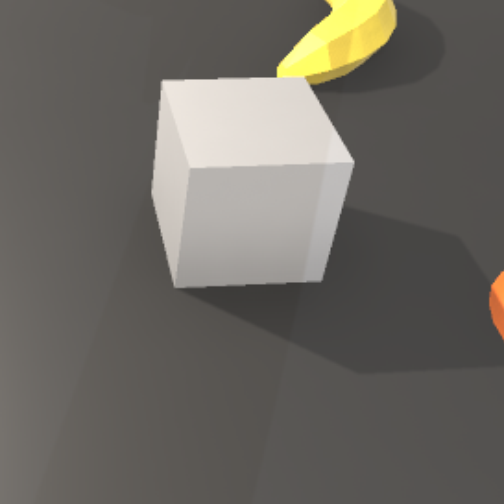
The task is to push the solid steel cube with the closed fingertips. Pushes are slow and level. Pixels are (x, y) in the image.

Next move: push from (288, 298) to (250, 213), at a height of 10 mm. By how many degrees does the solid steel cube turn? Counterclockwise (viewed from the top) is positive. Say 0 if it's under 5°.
43
